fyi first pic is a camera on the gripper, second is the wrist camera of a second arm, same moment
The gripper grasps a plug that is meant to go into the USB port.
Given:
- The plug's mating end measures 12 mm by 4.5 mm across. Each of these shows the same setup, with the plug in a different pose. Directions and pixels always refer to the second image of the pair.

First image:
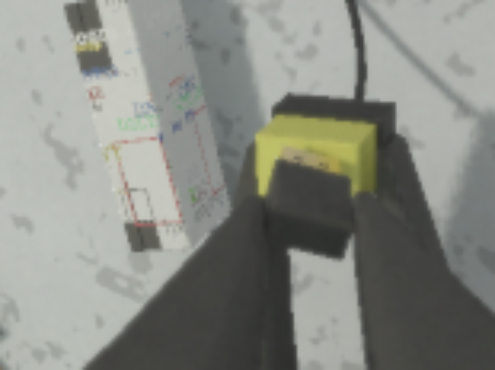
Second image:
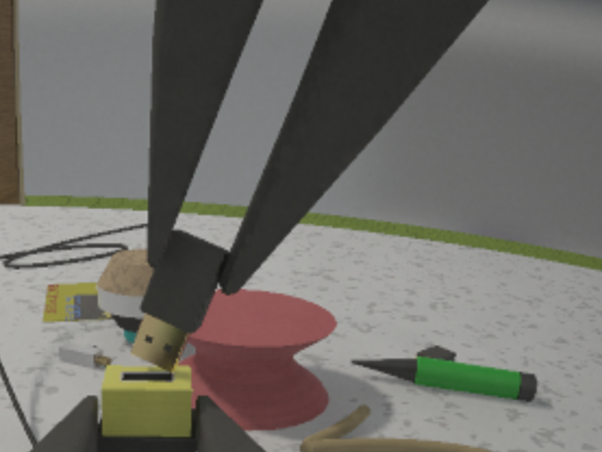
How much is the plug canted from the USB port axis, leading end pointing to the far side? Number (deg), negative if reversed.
0
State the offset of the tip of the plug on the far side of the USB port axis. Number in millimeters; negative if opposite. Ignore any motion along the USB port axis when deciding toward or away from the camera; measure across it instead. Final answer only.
+3.7
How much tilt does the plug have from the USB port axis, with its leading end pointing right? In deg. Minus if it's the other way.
-20
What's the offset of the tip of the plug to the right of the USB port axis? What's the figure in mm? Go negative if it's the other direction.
+1.5
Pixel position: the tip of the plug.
(153, 361)
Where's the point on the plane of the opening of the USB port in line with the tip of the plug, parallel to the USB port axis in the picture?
(153, 370)
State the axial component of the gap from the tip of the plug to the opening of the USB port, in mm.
2.7 mm

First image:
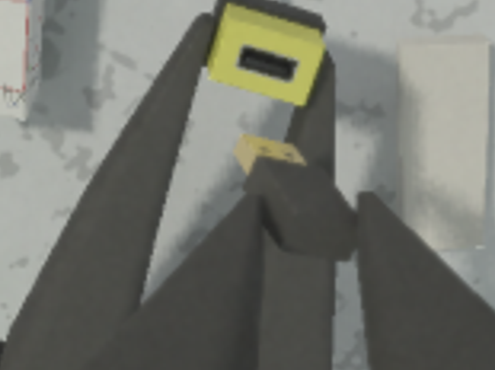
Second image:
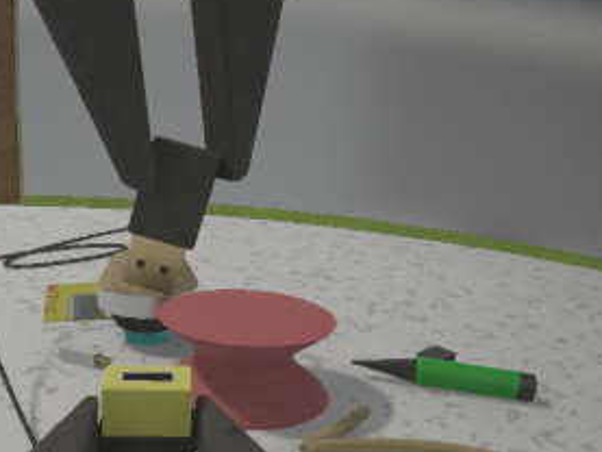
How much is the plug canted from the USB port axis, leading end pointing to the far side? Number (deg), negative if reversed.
+2
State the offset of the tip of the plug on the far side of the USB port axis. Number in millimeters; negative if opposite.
-9.4
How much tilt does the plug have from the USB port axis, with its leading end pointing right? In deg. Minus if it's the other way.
-15
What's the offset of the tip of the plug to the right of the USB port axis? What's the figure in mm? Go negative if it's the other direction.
-0.1
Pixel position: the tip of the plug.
(146, 287)
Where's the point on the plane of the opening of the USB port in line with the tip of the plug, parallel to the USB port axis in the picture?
(147, 392)
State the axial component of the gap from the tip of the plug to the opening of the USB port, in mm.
26.3 mm

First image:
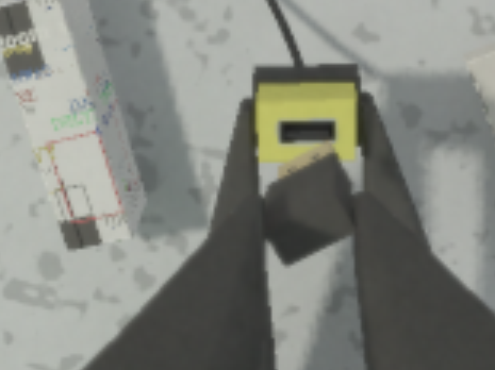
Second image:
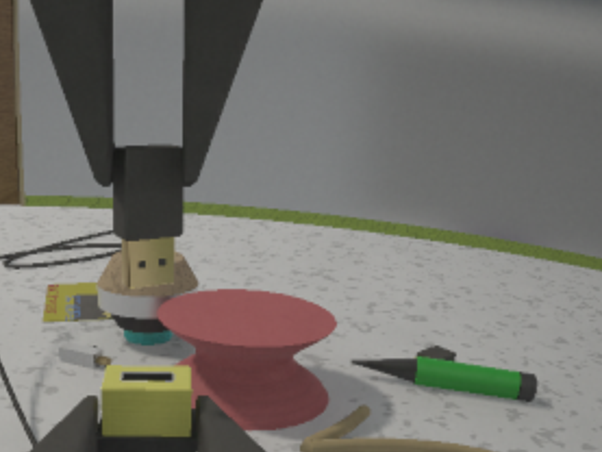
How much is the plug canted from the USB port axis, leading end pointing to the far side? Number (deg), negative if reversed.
0
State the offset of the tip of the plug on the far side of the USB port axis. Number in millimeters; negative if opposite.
+2.0
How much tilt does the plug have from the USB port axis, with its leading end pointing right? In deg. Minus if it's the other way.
0
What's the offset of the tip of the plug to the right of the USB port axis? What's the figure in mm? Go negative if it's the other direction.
+0.2
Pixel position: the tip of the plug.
(148, 284)
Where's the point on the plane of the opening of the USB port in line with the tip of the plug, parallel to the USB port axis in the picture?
(148, 373)
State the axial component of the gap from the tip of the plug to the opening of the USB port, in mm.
23.8 mm
